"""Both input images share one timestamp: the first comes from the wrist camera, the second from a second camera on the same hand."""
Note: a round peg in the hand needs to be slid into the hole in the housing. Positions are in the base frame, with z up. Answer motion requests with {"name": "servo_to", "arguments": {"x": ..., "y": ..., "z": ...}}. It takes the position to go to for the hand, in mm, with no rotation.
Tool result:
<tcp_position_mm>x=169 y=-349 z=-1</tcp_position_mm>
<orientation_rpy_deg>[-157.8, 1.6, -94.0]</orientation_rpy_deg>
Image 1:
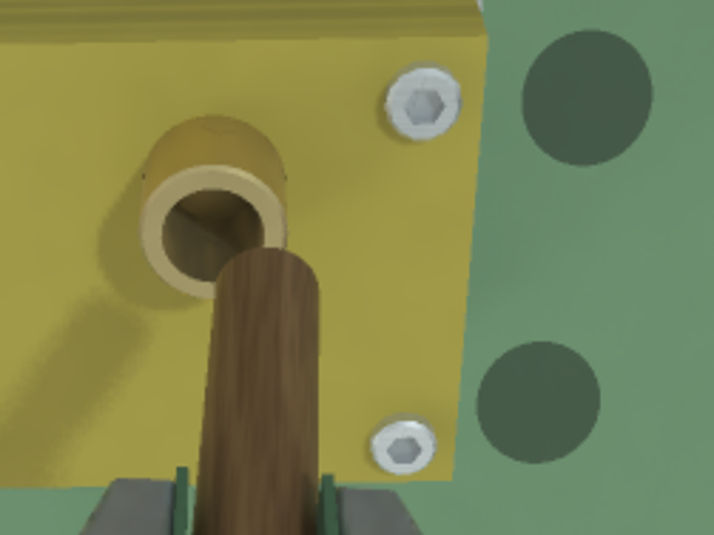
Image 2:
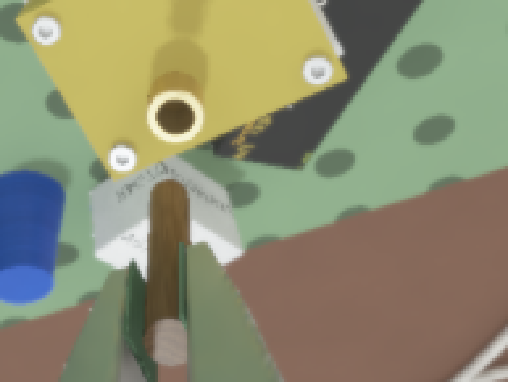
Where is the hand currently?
x=169 y=-349 z=-1
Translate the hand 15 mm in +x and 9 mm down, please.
{"name": "servo_to", "arguments": {"x": 184, "y": -349, "z": -10}}
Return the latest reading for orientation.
[-157.8, 1.6, -94.0]
